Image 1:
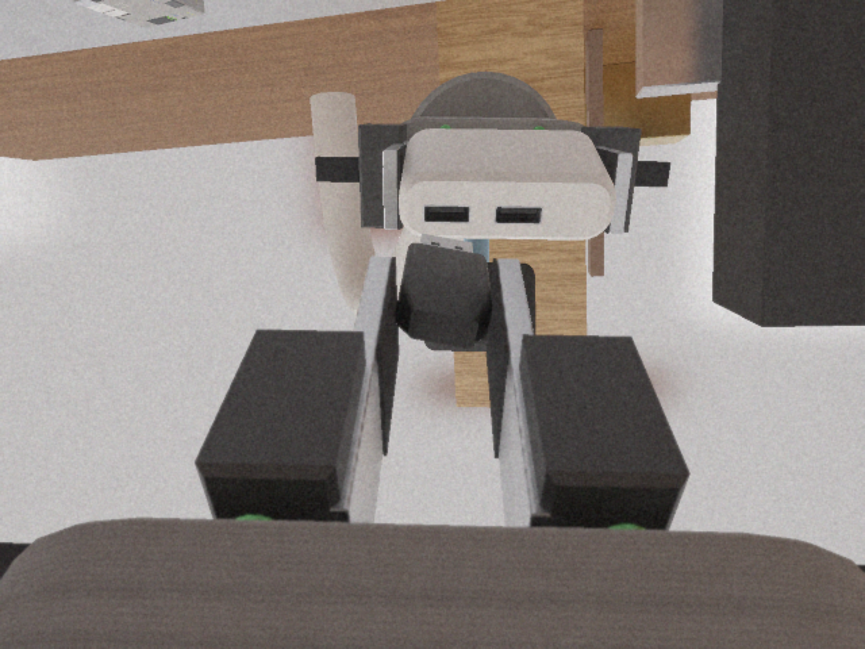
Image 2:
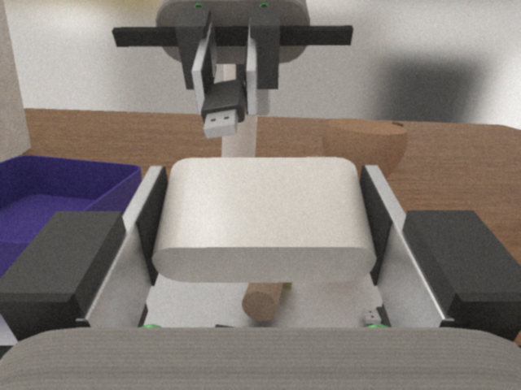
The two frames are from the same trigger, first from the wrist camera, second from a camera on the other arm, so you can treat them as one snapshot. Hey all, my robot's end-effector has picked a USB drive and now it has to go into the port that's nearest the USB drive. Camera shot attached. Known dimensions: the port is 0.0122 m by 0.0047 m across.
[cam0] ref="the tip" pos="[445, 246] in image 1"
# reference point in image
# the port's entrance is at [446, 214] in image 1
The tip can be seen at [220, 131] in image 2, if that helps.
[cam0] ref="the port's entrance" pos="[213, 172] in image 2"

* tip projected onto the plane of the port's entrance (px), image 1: [446, 198]
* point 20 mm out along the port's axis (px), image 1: [446, 252]
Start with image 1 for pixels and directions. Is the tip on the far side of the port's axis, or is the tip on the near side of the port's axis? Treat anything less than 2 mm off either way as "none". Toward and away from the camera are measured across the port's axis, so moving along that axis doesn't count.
near side
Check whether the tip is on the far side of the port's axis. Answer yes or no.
no
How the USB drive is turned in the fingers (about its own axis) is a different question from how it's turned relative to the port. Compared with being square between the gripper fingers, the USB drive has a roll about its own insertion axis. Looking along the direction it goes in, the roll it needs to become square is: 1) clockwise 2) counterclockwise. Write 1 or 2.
2
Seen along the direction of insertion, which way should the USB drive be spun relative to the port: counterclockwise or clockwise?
It should be spun counterclockwise.
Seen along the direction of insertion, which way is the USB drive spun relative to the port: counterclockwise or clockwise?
It's spun clockwise.
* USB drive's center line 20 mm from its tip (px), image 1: [444, 280]
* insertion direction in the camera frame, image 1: [0.03, -0.62, 0.79]
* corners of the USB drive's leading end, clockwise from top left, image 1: [421, 232], [472, 242], [468, 260], [418, 251]
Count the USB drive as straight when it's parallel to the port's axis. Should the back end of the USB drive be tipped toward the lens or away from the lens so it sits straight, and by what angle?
Away from the lens, 11°
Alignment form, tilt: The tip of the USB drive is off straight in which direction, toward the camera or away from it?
The tip is off straight by 11° away from the camera.
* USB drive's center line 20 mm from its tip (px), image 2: [224, 107]
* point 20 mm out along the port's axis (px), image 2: [218, 130]
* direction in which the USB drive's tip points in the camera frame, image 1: [0.03, -0.46, 0.89]
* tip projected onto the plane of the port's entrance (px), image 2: [214, 181]
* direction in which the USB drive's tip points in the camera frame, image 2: [0.00, 0.64, -0.76]
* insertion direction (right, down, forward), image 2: [0.00, 0.78, -0.63]
